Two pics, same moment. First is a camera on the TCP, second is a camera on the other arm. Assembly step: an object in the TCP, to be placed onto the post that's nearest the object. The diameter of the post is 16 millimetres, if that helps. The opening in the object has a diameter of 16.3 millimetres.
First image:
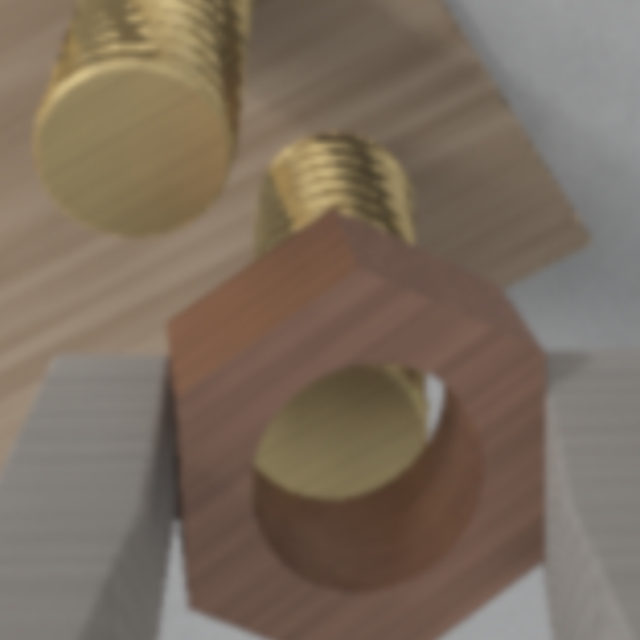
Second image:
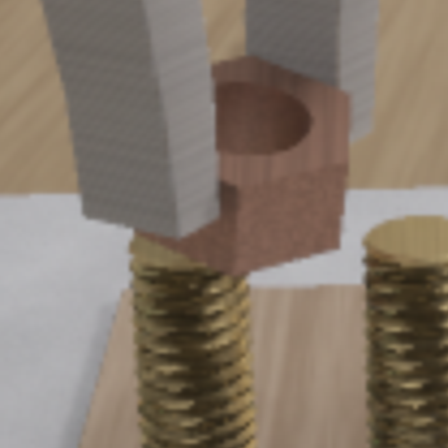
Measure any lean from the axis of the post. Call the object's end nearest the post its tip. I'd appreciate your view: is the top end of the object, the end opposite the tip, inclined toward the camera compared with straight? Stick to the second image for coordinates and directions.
Yes
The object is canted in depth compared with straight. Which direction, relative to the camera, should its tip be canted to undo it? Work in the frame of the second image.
Toward the camera
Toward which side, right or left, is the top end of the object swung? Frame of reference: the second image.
right
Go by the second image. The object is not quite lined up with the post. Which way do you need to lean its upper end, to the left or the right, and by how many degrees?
To the left, 5.5°
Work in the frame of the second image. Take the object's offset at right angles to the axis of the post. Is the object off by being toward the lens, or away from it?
Toward the lens, 5.4 mm.
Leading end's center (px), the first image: (339, 394)
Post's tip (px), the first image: (334, 437)
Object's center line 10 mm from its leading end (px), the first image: (360, 454)
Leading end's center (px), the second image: (239, 207)
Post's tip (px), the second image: (187, 239)
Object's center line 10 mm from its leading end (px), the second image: (244, 142)
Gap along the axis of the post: 6.1 mm
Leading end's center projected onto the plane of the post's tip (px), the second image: (241, 252)
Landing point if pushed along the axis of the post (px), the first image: (339, 345)
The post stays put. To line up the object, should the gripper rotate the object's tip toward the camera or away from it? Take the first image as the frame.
Rotate the tip 13.3° toward the camera.
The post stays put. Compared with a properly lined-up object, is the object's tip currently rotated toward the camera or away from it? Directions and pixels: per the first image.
The tip is rotated 13.3° away from the camera.
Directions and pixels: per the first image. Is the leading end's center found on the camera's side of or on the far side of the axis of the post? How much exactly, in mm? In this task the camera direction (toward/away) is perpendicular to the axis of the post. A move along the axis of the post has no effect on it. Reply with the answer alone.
Camera's side, 8.7 mm
